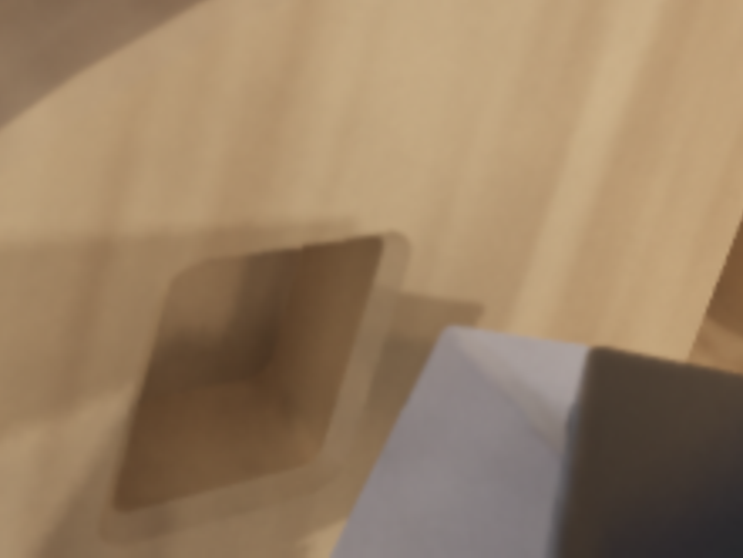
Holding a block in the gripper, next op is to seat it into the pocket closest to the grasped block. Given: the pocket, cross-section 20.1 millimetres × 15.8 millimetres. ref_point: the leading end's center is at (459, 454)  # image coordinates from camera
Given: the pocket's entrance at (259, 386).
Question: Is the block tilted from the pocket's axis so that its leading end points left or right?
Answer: left
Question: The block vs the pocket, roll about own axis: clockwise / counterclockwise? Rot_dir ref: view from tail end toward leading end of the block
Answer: clockwise
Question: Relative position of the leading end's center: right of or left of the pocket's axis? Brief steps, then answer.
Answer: Leading end at (459, 454), pocket at (259, 386)
Gap along the axis ≈ 7.6 mm
Pushed straight in, it lands at (405, 374)
Its miss has a component of 129.7 px right
Scale that way ≈ 15.28 px/mm
Offset = 129.7 / 15.28 = 8.5 mm
Answer: right
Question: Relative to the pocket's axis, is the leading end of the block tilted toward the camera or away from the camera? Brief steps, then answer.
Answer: If it were straight, the block would be seen about 58° from end-on
It's seen about 52° from end-on
Its tail end leans 58 - 52 = 6° toward the camera, so its leading end points away from the camera
Answer: away
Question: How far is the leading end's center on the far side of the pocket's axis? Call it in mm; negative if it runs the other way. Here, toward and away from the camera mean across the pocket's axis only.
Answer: 8.9
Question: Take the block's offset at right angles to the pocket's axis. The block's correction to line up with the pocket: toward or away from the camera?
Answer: Toward
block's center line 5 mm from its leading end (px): (498, 504)
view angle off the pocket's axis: 52°
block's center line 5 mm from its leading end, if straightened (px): (497, 510)
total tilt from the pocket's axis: 7°
